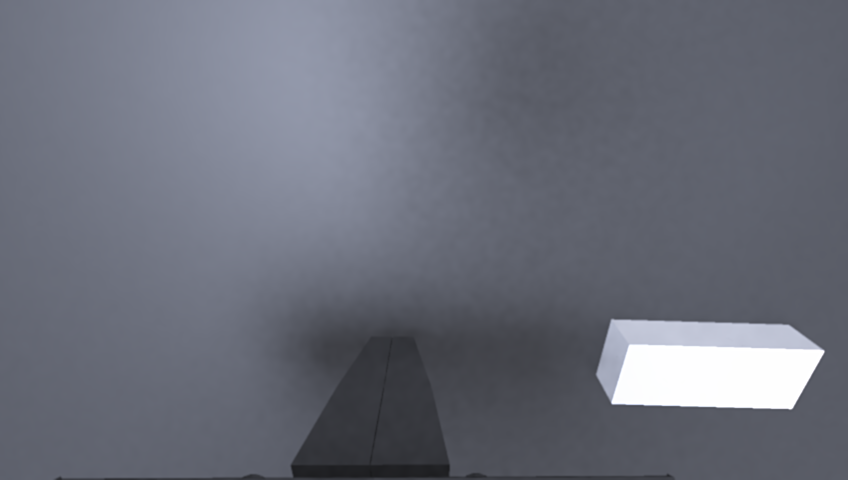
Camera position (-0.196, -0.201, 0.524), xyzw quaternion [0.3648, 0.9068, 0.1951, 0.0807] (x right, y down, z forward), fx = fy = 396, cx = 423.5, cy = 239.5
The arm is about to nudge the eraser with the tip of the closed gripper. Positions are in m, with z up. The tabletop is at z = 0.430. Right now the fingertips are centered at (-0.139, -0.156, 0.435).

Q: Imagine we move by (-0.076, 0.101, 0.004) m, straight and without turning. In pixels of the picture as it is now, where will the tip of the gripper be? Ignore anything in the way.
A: (824, 407)

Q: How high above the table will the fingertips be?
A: 0.009 m

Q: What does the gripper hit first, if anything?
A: The eraser

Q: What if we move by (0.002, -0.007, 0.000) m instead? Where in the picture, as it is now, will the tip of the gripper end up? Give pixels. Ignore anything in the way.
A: (368, 332)
